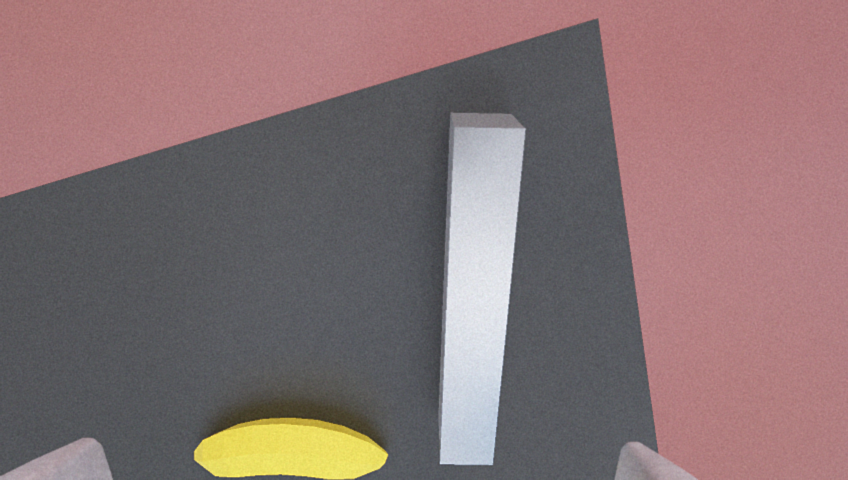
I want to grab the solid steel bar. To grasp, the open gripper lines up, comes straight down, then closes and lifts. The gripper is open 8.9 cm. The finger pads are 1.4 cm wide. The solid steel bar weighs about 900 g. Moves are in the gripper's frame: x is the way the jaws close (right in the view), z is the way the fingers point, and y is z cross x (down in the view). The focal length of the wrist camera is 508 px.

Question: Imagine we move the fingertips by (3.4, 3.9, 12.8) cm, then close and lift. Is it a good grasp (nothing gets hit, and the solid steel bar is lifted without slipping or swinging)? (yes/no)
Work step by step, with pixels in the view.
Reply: Open fingertips: (374, 298) and (578, 300)
Their height above the table: 1.2 cm
Way in: clear.
The fingers overlap it by 1.8 cm from their tips.
Width at the pads: 2.4 cm
Once gripped, the pads press on it head-on.
Weight: about 900 g
Center of mass: (473, 301), 0.1 cm horizontally from the middle of where it's gripped
The pads can hold that.
Answer: yes
